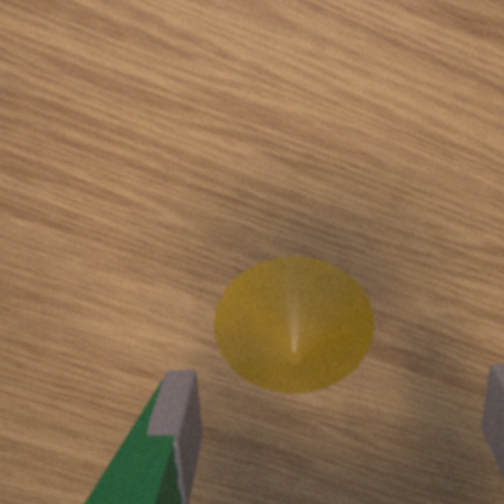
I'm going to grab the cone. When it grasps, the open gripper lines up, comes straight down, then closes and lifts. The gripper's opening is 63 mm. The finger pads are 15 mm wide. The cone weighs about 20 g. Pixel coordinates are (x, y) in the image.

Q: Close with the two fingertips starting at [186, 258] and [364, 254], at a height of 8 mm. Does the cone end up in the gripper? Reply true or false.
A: false
